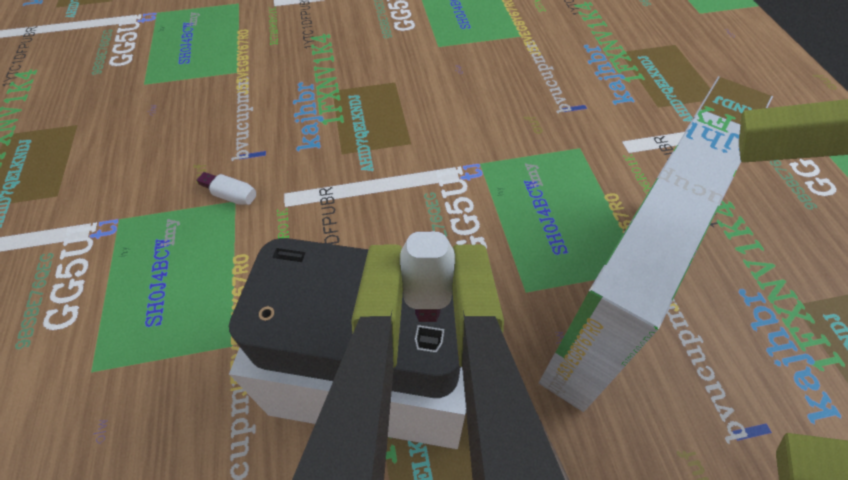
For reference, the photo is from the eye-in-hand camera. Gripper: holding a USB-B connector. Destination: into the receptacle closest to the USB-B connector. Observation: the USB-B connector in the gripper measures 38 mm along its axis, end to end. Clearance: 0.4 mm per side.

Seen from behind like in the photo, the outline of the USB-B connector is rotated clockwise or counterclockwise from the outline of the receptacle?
counterclockwise
